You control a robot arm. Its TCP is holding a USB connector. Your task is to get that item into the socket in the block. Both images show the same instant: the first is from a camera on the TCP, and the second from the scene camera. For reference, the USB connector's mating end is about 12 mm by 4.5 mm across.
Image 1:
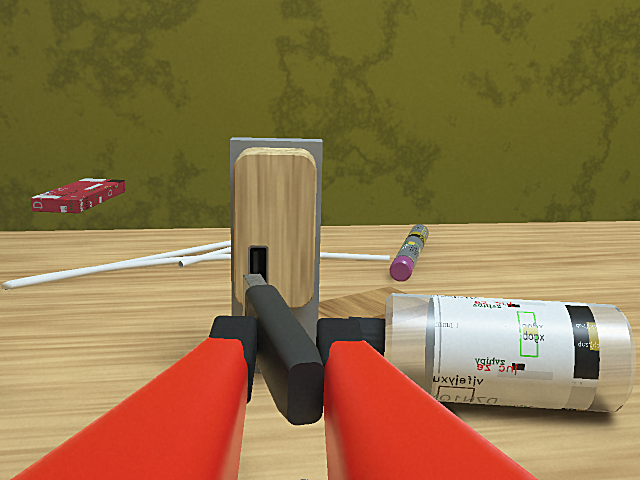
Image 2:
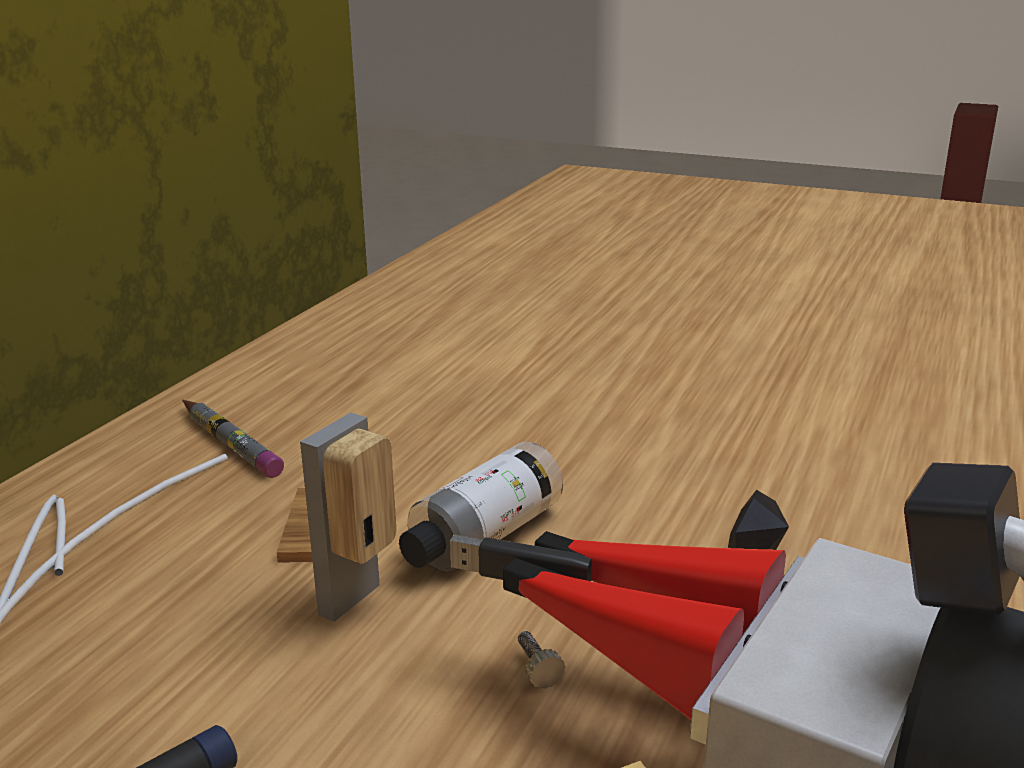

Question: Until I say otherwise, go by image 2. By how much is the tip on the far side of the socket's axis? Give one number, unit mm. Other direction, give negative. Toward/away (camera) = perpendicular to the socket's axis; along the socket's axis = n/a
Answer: -2
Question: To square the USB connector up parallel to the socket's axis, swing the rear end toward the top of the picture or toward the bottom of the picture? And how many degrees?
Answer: down, 9°
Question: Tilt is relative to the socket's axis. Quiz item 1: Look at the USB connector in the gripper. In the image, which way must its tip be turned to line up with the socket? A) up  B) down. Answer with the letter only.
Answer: A
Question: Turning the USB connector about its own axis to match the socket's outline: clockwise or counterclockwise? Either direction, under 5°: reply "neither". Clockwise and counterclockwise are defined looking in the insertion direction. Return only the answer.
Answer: neither
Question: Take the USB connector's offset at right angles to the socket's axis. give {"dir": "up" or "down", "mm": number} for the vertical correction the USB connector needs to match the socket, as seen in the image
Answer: {"dir": "down", "mm": 4}
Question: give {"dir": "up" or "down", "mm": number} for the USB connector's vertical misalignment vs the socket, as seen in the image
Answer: {"dir": "up", "mm": 4}
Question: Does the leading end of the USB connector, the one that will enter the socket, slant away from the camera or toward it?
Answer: toward
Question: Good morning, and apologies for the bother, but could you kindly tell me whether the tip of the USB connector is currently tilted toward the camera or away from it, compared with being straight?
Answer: Toward
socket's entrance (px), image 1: x=258, y=266
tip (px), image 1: x=251, y=296
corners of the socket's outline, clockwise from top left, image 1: x=250, y=247, x=266, y=247, x=266, y=285, x=250, y=285
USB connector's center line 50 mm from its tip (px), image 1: x=301, y=386
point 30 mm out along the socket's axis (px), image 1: x=252, y=298
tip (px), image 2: x=452, y=550
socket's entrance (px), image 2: x=368, y=530
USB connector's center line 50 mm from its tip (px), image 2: x=581, y=574
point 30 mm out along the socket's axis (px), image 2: x=429, y=553
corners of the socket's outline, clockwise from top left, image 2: x=363, y=520, x=371, y=514, x=373, y=541, x=365, y=547
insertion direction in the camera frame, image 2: [-0.85, -0.22, 0.49]
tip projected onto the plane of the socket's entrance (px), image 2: x=368, y=520
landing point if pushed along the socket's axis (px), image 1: x=259, y=253
